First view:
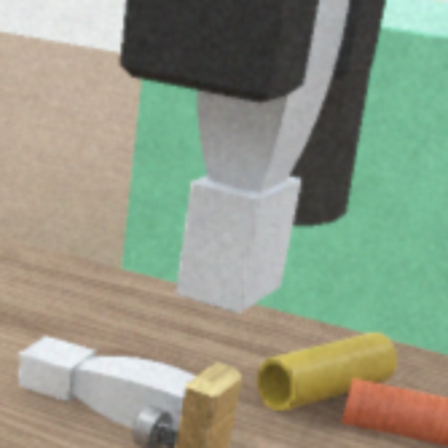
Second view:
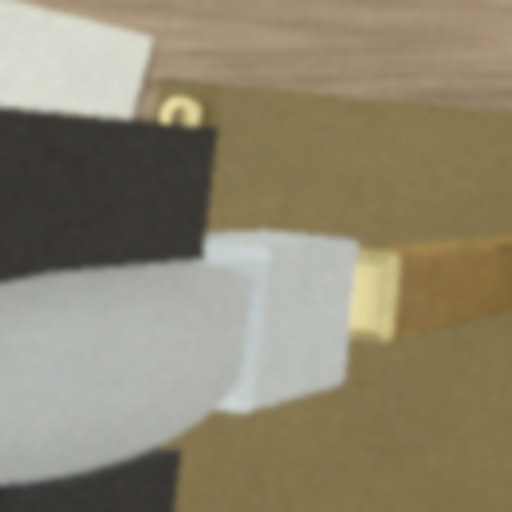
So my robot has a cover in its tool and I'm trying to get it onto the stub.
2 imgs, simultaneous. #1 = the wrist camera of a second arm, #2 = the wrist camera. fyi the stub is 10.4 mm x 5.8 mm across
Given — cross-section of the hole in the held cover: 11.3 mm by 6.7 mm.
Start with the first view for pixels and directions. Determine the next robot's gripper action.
It's lined up and straight, so push it straight on.
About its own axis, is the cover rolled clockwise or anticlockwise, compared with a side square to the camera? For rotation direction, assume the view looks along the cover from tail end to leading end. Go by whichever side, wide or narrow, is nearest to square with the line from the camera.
Clockwise
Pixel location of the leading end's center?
x=229, y=291
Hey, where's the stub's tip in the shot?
x=215, y=372
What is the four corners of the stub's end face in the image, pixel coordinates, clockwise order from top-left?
x=193, y=377, x=216, y=361, x=236, y=367, x=213, y=384
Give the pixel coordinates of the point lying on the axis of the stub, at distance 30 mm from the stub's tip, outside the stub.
x=247, y=182
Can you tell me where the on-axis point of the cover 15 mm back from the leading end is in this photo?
x=245, y=192
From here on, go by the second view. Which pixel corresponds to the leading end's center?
x=301, y=307
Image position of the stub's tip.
x=365, y=297
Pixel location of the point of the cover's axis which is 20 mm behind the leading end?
x=180, y=328
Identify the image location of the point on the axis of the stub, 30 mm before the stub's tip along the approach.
x=205, y=324
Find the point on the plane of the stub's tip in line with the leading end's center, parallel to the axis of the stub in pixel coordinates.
x=365, y=297
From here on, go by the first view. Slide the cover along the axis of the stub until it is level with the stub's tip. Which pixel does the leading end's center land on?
x=215, y=372
